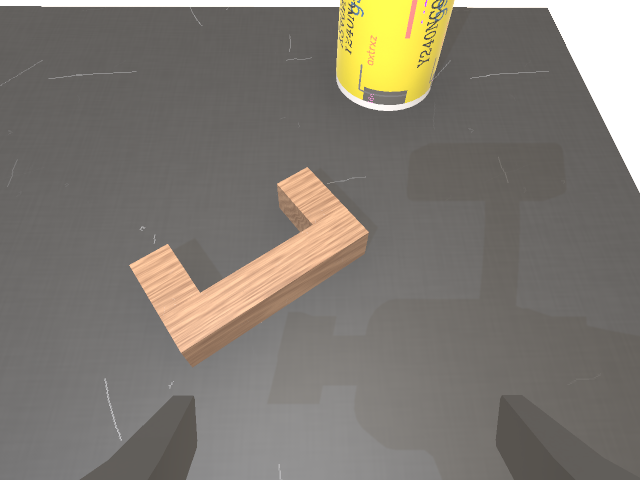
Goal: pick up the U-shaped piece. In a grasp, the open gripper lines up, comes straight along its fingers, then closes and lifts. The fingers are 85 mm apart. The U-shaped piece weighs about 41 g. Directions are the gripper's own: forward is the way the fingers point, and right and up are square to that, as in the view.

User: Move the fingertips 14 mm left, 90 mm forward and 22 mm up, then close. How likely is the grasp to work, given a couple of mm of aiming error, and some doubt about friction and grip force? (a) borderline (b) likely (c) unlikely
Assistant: c

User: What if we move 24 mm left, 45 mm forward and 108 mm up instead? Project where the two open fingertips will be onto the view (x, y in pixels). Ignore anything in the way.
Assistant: [138, 36] and [402, 39]

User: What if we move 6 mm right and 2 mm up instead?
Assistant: [217, 412] and [520, 411]

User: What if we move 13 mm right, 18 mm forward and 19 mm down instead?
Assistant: [253, 436] and [510, 436]

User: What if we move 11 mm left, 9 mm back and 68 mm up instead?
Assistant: [120, 179] and [493, 181]

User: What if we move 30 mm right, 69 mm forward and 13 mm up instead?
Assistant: [305, 293] and [505, 293]

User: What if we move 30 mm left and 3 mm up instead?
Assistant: [86, 411] and [392, 410]

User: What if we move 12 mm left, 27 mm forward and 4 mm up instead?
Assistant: [181, 360] and [432, 360]

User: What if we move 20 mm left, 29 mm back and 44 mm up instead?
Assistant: [40, 311] and [476, 312]
